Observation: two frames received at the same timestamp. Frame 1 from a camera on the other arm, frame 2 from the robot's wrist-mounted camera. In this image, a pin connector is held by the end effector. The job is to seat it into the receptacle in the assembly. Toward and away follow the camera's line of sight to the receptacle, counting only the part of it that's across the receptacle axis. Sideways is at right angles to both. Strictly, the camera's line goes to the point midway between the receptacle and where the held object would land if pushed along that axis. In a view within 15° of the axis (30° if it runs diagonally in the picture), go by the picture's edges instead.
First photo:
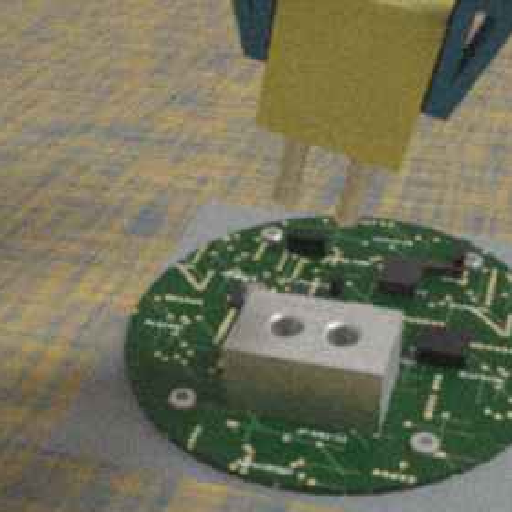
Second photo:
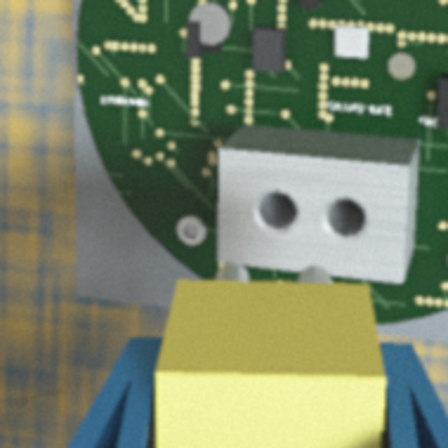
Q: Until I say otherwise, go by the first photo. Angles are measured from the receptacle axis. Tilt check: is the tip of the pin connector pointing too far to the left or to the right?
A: left
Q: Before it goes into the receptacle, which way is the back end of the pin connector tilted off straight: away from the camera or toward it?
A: The back end is tilted 3° toward the camera.
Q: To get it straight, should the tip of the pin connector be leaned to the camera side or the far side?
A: Lean it 3° to the camera side.
